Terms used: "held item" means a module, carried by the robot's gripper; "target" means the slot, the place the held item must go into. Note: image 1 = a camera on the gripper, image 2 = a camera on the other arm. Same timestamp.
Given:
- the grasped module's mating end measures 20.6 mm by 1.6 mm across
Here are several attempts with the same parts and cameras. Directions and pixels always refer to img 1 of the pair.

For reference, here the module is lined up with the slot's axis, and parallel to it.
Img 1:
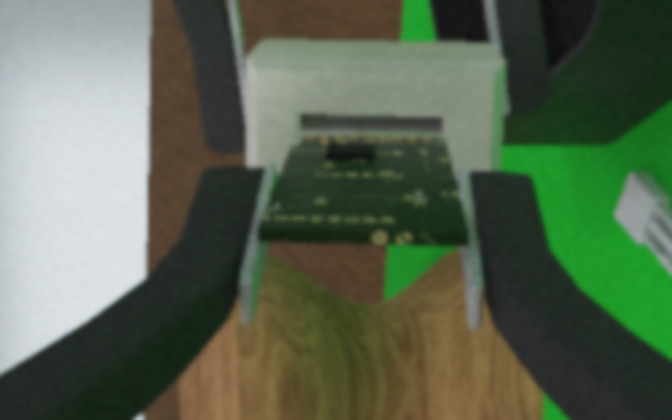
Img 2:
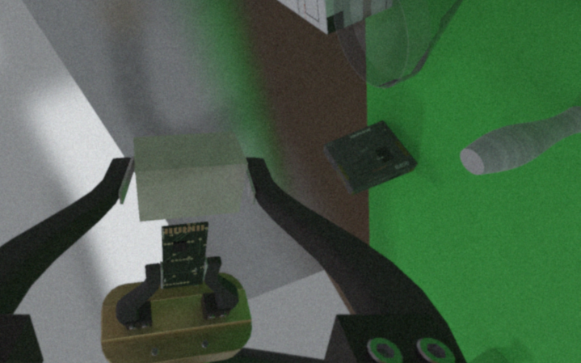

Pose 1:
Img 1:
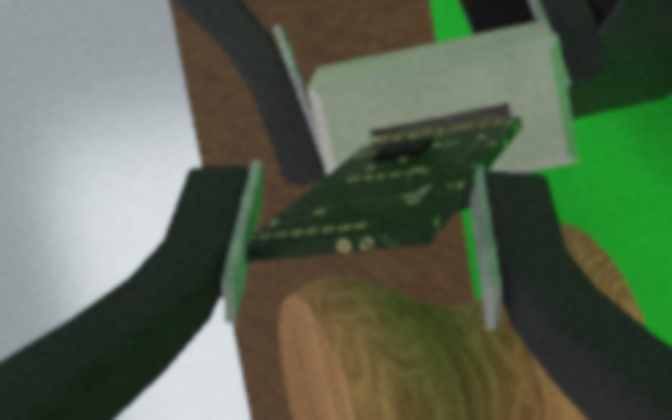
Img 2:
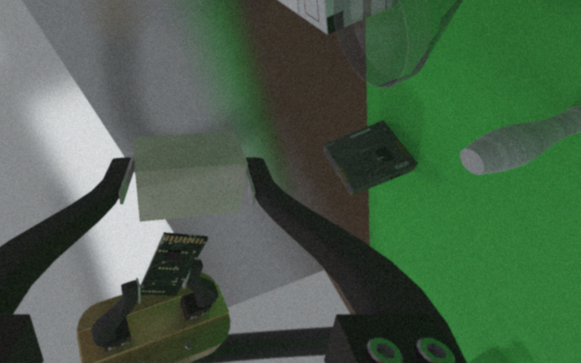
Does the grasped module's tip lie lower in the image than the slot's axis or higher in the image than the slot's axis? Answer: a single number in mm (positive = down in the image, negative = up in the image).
-2
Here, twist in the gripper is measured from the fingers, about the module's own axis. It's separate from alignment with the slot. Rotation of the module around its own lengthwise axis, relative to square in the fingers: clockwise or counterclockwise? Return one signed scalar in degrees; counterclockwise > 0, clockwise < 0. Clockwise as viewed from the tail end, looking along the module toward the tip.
13
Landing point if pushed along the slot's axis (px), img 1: x=441, y=110

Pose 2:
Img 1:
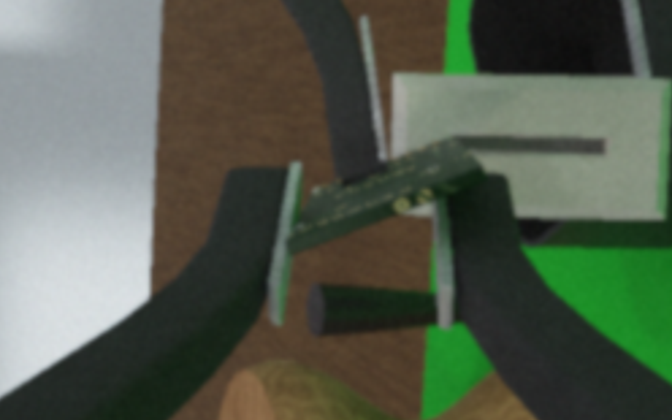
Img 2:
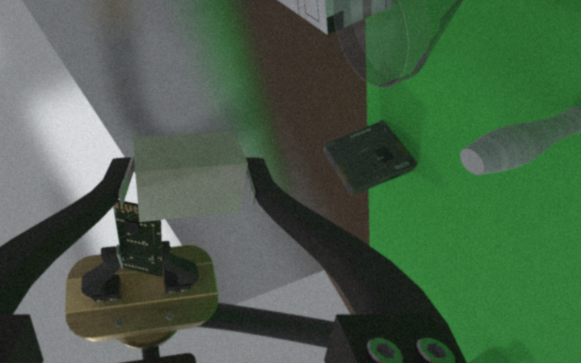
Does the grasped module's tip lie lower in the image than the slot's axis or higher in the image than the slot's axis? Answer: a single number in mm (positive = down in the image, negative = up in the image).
3
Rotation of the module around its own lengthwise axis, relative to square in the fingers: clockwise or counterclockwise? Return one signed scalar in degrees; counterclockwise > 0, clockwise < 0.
22
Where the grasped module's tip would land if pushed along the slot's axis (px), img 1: x=385, y=166

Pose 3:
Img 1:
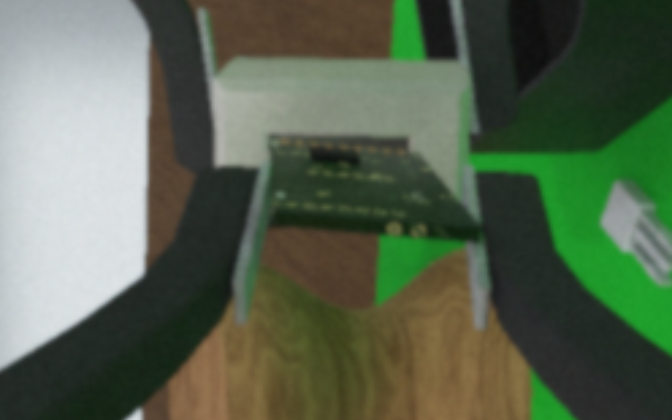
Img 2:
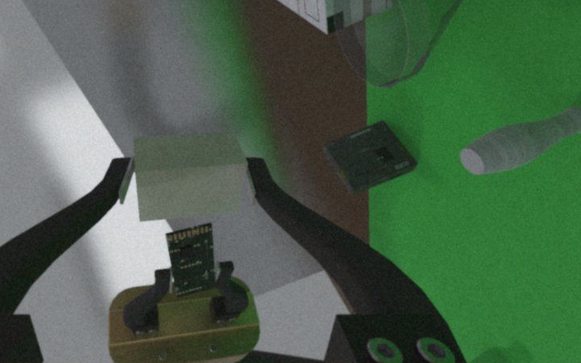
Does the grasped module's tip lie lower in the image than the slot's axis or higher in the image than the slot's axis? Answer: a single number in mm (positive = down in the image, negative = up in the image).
-2
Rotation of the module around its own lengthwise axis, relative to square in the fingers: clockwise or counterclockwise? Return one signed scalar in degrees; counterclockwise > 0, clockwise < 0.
-5
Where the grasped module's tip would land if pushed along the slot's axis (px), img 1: x=347, y=131

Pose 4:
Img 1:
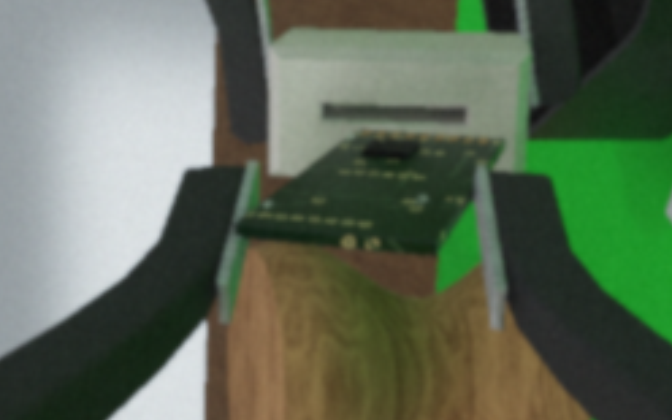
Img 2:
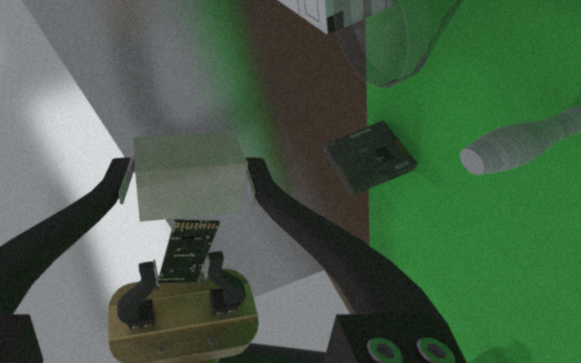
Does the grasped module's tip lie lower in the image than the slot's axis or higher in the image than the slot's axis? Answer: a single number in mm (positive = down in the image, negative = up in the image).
1
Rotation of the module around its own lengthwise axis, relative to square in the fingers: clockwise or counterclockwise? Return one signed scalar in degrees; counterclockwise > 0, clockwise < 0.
0
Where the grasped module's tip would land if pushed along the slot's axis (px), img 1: x=431, y=121

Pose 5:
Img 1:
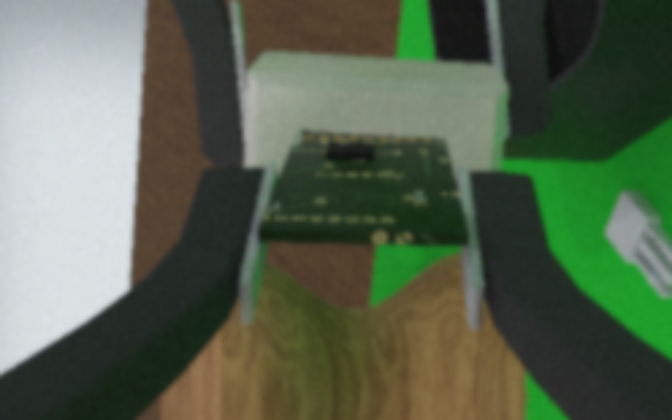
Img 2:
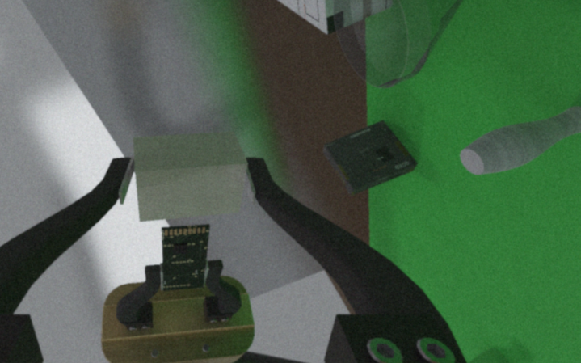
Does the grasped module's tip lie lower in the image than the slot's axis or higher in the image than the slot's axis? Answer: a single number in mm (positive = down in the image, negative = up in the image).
-3
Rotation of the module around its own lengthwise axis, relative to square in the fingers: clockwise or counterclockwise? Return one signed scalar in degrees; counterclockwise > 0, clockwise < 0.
0
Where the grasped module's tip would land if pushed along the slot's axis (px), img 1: x=371, y=126
